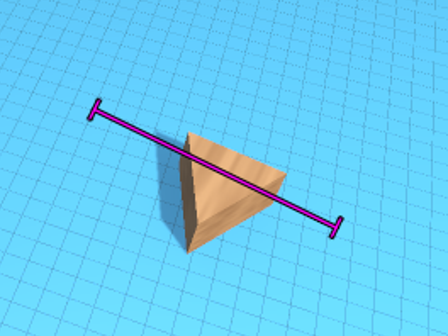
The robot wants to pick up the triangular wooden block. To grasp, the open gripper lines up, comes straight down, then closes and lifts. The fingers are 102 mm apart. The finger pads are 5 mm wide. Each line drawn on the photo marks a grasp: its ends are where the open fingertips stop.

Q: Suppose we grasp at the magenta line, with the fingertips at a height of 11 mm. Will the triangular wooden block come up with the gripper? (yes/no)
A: yes
